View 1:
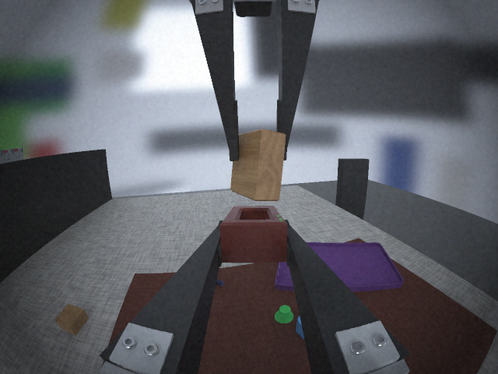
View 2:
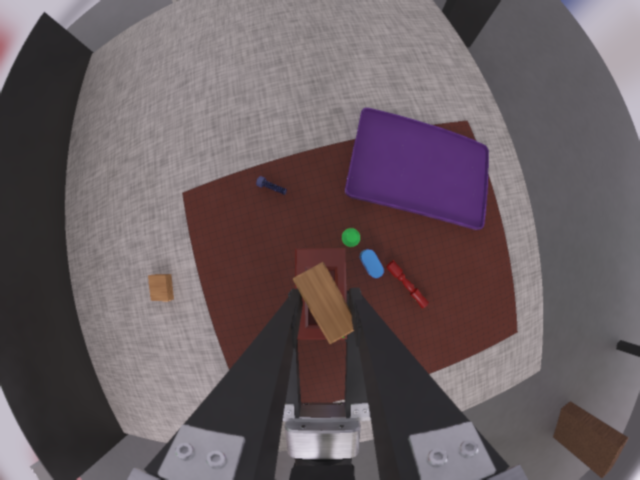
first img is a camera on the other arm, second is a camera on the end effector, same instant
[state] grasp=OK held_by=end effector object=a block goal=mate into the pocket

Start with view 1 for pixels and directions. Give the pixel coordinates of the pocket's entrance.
(254, 212)

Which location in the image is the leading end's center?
(252, 195)

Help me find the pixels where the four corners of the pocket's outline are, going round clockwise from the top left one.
(241, 208), (266, 208), (271, 218), (238, 219)

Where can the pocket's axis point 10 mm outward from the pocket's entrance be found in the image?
(254, 199)

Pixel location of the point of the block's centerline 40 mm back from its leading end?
(257, 140)

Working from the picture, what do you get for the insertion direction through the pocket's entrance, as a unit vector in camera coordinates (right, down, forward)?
[0.02, 1.00, 0.04]

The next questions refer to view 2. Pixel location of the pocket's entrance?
(321, 297)

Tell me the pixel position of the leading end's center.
(319, 297)

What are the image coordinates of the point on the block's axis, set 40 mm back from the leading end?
(325, 303)

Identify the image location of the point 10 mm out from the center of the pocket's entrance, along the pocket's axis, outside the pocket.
(321, 297)

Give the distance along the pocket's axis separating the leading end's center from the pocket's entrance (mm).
12.7 mm

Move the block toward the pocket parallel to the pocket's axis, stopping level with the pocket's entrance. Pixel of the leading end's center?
(319, 297)

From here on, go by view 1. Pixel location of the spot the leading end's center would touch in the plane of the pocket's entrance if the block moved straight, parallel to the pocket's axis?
(252, 212)

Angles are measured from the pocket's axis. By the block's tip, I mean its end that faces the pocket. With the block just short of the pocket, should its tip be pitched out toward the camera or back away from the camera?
Out toward the camera

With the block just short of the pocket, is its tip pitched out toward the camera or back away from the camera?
Back away from the camera

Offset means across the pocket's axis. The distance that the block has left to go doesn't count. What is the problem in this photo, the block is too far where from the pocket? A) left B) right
A

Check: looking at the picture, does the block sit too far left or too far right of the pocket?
Too far left

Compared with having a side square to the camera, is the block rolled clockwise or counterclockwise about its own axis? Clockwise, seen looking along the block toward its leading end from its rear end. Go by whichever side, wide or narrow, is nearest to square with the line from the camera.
Counterclockwise

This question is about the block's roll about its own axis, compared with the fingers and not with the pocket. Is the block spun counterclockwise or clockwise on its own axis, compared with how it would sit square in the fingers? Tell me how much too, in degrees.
Counterclockwise, 28°

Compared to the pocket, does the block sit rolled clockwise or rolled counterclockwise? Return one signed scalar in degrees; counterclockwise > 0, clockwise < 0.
29

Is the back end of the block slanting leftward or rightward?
It slants rightward.

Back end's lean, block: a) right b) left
a
